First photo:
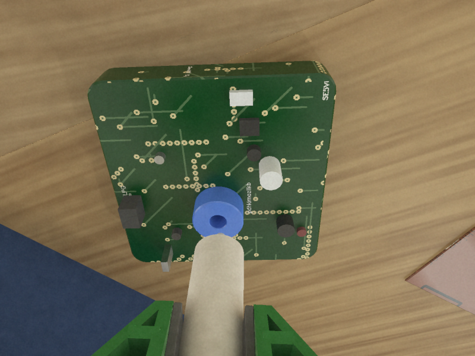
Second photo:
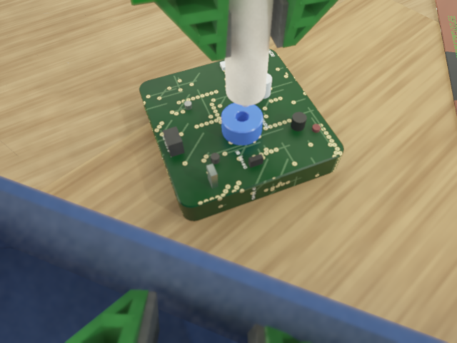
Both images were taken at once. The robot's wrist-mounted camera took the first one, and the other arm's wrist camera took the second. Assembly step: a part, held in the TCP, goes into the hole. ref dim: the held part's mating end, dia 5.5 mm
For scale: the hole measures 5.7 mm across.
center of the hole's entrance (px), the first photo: (217, 222)
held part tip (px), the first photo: (220, 236)
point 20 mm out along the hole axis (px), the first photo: (214, 268)
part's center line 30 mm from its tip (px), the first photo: (213, 320)
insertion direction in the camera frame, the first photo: [0.01, -0.56, 0.83]
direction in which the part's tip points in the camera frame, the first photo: [0.02, -0.56, 0.83]
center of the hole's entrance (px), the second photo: (242, 116)
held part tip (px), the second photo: (245, 104)
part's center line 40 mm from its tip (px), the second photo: (247, 10)
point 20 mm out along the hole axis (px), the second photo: (243, 78)
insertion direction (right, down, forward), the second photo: [0.02, 0.55, 0.84]
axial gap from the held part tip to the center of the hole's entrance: 6.6 mm
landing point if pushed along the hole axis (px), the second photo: (245, 115)
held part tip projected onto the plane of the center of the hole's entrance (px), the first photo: (221, 222)
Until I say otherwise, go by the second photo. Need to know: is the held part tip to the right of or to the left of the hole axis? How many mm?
right, 1.2 mm
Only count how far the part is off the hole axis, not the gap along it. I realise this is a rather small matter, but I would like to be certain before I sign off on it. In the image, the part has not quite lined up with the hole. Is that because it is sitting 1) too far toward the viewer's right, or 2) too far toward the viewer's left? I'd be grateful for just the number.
1
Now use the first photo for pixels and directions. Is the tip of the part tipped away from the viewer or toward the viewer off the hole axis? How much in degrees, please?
0 degrees
